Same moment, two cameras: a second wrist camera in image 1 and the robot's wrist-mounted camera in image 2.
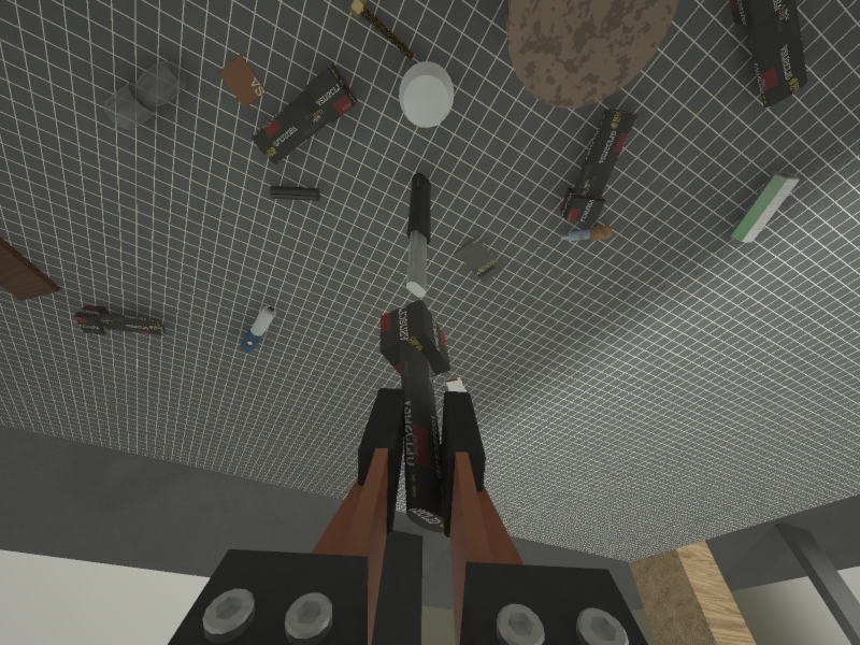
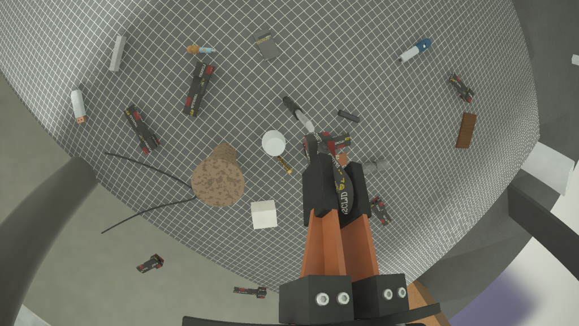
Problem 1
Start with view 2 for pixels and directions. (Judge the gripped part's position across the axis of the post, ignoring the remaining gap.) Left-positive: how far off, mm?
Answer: 2.2 mm
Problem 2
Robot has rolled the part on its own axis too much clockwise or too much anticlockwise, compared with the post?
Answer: clockwise
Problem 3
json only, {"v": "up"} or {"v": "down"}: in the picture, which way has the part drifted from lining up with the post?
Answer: {"v": "down"}
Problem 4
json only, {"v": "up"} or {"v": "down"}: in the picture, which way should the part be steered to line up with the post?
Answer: {"v": "up"}
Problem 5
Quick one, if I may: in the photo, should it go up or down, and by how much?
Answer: Up, 6.3 mm
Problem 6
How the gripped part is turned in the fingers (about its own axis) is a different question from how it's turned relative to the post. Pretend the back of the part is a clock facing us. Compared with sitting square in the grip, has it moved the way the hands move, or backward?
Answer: It has moved backward, 27°.
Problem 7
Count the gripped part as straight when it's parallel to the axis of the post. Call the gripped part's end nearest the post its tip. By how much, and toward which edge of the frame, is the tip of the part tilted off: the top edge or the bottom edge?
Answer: 3° toward the bottom edge
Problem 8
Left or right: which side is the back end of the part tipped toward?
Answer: Left
